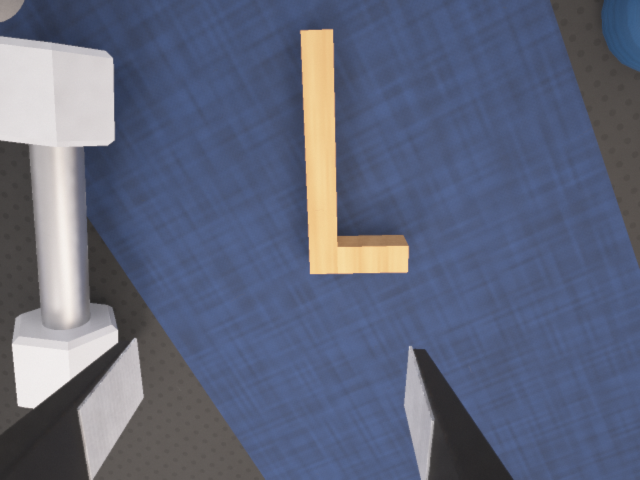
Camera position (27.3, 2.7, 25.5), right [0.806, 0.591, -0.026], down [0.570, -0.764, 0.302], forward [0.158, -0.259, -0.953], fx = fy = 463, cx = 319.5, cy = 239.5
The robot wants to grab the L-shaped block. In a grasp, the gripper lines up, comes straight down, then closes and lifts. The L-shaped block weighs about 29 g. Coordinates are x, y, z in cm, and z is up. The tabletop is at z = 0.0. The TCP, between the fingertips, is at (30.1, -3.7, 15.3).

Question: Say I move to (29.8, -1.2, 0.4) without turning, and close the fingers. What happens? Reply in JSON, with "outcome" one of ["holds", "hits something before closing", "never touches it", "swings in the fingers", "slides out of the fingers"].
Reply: {"outcome": "holds"}

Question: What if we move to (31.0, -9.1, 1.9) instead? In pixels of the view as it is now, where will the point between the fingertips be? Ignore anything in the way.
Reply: (261, 310)

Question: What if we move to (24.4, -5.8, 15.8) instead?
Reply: (25, 319)

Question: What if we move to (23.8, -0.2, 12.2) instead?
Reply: (171, 101)

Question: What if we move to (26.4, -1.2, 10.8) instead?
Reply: (240, 178)

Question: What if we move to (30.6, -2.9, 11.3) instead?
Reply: (312, 296)

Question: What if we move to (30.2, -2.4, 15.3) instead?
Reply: (304, 340)

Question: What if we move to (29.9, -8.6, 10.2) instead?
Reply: (214, 381)
